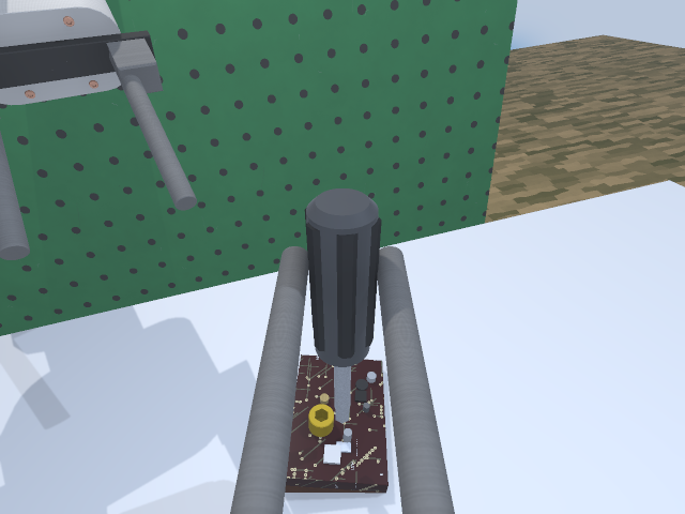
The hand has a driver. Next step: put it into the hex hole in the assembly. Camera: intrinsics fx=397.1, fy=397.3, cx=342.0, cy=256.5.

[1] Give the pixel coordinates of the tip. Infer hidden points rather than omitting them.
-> (342, 417)
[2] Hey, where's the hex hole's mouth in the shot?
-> (321, 415)
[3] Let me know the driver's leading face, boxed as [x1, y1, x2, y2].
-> [336, 411, 348, 422]
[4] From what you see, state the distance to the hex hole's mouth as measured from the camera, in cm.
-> 24.0 cm
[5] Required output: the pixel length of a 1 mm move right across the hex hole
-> 1.8
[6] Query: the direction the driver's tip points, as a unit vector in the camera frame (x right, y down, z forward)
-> [0.00, 0.79, 0.61]
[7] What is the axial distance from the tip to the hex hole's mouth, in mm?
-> 17.8 mm
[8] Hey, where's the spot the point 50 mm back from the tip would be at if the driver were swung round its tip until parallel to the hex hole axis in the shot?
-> (349, 354)
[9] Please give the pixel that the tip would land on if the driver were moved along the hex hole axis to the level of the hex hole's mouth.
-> (340, 435)
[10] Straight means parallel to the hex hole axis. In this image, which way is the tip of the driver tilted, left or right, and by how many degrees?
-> Right, 3.6 degrees
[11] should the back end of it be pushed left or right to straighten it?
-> right
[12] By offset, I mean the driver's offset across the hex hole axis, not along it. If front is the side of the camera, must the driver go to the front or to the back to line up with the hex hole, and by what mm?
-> To the back, 10.6 mm.
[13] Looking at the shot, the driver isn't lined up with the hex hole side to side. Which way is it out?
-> Right
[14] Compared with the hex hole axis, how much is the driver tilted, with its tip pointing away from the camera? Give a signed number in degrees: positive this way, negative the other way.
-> 0.3
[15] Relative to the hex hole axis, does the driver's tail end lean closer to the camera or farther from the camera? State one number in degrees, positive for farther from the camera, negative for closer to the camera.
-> -0.3
